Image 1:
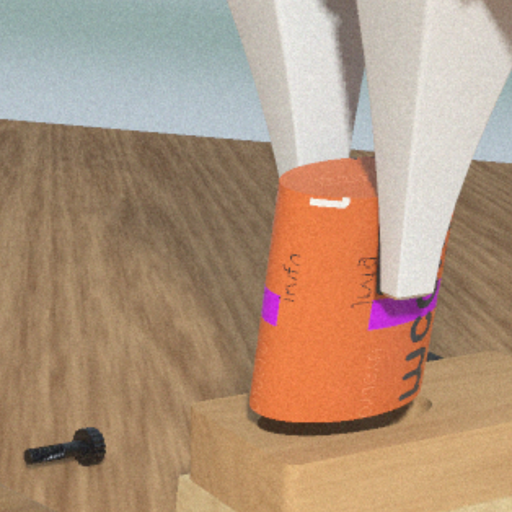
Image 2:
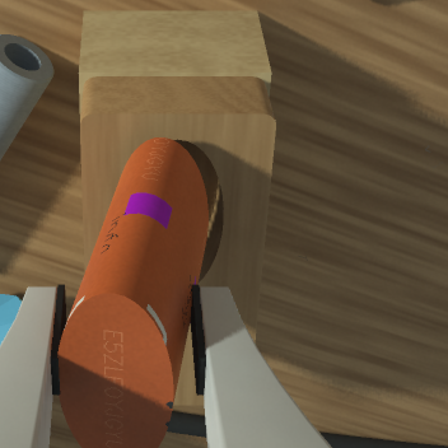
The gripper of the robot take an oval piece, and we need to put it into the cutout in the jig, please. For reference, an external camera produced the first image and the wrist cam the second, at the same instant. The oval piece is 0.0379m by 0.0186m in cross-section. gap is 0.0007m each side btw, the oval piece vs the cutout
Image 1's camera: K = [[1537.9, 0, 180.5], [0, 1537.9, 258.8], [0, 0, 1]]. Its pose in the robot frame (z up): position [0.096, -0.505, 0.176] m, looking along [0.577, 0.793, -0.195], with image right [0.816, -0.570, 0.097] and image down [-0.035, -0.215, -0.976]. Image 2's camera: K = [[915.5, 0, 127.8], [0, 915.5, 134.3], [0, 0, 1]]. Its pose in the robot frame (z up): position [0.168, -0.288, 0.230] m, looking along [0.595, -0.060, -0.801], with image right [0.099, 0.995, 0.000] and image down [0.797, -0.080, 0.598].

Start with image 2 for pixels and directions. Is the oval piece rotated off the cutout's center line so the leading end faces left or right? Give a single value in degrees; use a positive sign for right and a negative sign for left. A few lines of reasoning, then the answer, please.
Leading end at (161,219)
30 mm back along its center line: (132,322)
If it were straight, that would be at (167,325)
The difference has a component of 34.1 px left
At about 5.91 px/mm, that's 34.1 / 5.91 = 5.8 mm
Its back end leans asin(5.8 / 30) = 11° that way, so its leading end points right
=> 11
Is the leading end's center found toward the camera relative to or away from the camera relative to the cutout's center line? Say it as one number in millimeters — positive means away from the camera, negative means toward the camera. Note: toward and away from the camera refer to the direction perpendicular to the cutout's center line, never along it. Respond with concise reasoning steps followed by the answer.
Image 2: leading end at (161,219), cutout at (174,221)
Image 1: leading end at (336,394), cutout at (346,413)
Let g be the gap along the axis, d the offset away from image 2's camera, and s the offset to the right in image 2
s ≈ -2.6 mm
In image 2 it looks -0.5 mm out along the axis: 0.6 g + 0.8 d + 0.01 s = -0.5
In image 1 it looks 3.5 mm out along the axis: 0.94 g + 0.21 d + 0.26 s = 3.5
Solving: g = 5.5 mm, d = -4.7 mm
=> -4.7
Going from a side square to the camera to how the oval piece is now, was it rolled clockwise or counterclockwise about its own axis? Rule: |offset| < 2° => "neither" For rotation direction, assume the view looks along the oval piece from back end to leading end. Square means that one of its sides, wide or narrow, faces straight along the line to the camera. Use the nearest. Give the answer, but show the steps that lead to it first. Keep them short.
Across its leading end, its midline runs from (115,214) to (208,225)
Square to the camera, that would run from (116,206) to (206,232)
So it's rolled about 12° counterclockwise
=> counterclockwise
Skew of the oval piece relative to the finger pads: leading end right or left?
right
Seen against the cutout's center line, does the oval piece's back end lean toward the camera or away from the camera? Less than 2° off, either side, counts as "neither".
neither
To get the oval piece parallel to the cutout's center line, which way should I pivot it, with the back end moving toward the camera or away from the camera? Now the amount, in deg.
away, 1°
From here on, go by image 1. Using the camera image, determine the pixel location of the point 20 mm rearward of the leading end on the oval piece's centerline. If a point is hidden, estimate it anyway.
(351,300)
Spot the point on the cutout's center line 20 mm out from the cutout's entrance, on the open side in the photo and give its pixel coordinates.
(350,314)
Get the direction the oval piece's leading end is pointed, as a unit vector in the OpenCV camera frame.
[-0.10, 0.91, 0.40]
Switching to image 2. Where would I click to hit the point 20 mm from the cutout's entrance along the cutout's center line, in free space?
(179,285)
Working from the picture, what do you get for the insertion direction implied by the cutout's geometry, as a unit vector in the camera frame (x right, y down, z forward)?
[0.00, -0.52, 0.86]
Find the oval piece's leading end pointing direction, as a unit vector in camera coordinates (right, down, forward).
[0.19, -0.50, 0.84]
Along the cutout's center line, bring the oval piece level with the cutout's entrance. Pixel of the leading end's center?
(160,203)
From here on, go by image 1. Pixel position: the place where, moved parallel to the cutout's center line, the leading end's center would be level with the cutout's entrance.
(335,421)
